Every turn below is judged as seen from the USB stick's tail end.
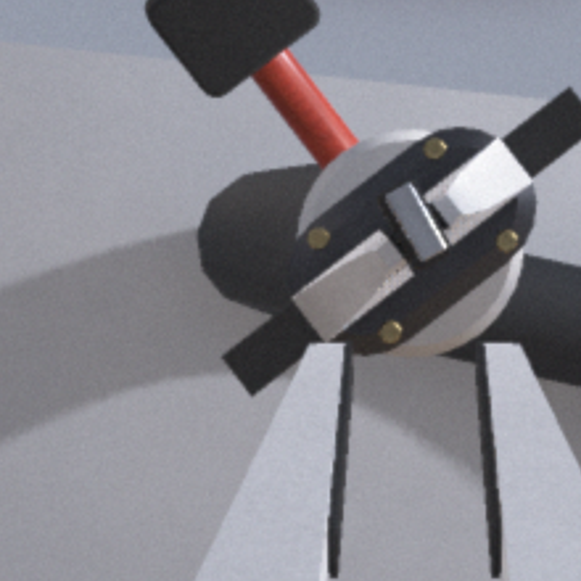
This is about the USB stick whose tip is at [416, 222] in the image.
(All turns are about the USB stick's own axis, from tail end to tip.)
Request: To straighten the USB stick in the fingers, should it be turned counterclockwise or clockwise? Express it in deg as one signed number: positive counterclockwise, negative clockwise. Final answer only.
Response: -8

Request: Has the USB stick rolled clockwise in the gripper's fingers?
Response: no

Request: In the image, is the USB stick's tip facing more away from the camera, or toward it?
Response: toward
